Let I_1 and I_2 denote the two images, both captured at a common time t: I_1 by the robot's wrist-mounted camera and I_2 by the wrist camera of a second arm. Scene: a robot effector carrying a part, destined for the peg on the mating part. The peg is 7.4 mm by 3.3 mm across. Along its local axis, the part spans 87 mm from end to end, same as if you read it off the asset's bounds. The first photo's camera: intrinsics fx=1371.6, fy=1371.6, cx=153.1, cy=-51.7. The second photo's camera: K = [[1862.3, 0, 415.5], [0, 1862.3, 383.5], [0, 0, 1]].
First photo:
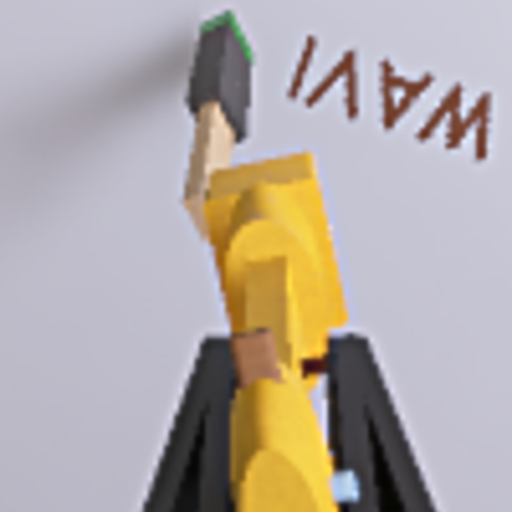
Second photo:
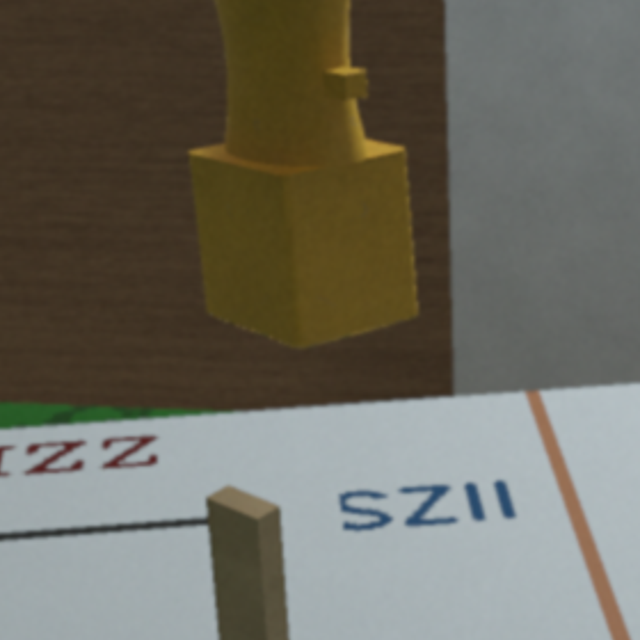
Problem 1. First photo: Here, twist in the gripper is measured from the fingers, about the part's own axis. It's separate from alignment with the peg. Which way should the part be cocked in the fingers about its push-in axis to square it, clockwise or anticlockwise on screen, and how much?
clockwise, 10°
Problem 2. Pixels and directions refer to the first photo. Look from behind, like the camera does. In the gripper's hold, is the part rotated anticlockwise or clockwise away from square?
It's rotated anticlockwise by 10 degrees.
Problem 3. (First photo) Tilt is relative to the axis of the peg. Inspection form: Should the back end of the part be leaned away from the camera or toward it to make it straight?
The back end should be leaned 8° away from the camera.
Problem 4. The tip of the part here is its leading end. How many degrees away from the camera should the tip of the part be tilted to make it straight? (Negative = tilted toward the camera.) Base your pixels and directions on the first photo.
-8°
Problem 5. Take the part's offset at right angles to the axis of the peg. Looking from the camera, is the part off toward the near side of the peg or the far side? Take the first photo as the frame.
Near side
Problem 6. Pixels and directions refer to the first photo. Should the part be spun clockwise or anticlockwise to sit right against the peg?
anticlockwise
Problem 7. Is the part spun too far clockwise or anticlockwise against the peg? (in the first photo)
clockwise
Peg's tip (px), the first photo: (203, 219)
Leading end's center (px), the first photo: (274, 227)
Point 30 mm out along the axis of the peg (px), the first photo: (191, 308)
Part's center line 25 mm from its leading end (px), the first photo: (276, 282)
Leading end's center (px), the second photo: (310, 315)
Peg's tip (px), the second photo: (242, 501)
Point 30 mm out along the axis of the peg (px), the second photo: (220, 224)
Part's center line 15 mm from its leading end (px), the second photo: (297, 171)
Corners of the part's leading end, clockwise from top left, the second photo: (203, 314), (320, 283), (422, 316), (299, 351)
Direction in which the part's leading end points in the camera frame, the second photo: [0.07, 0.94, 0.32]
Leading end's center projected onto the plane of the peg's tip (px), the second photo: (319, 456)
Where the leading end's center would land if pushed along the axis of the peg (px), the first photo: (274, 184)
